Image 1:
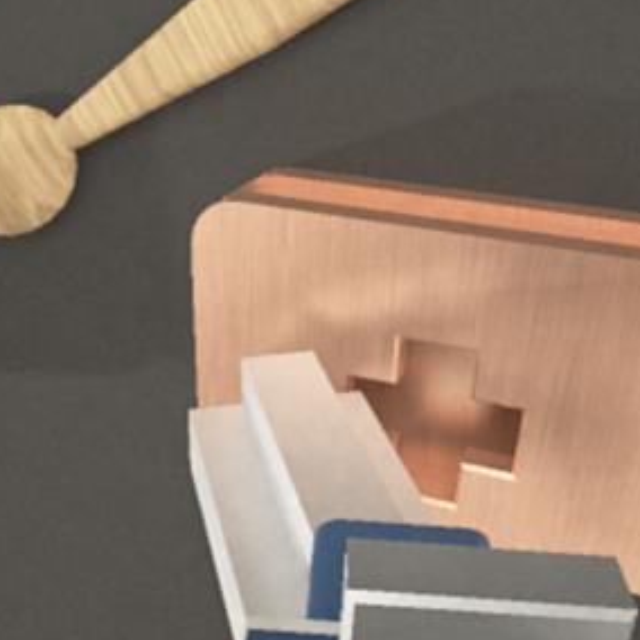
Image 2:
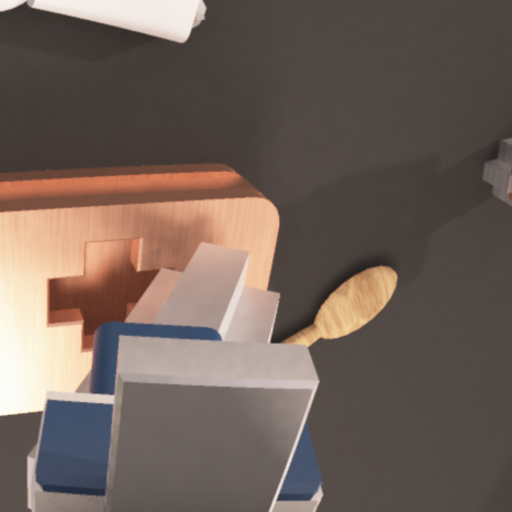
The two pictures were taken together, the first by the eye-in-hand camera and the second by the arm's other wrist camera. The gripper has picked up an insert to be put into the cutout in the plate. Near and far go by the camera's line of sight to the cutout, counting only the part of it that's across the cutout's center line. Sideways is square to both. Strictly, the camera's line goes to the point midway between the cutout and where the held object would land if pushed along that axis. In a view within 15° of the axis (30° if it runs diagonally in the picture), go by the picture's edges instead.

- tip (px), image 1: [275, 428]
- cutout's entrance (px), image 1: [427, 425]
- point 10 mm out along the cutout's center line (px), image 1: [415, 451]
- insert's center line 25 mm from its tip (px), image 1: [308, 508]
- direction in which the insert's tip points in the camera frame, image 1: [-0.26, -0.55, 0.79]
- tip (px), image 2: [216, 302]
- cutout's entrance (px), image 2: [110, 297]
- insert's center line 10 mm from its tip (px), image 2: [209, 318]
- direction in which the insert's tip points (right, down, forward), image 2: [0.37, -0.36, 0.86]
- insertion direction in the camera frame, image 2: [-0.23, -0.45, 0.86]
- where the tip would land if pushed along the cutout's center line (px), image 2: [203, 283]
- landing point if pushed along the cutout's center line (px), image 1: [294, 405]

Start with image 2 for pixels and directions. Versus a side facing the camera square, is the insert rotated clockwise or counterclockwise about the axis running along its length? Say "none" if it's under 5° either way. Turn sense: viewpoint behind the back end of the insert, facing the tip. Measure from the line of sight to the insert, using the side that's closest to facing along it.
counterclockwise

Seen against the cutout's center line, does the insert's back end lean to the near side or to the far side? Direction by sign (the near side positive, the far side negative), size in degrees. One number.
23

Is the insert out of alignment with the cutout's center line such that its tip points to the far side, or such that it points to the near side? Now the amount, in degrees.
far side, 23°

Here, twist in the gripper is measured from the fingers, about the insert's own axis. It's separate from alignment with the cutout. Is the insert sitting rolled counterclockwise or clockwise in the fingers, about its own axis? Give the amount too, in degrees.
counterclockwise, 1°

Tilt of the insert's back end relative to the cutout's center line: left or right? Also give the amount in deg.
left, 27°

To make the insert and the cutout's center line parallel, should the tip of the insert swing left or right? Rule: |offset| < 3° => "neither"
left
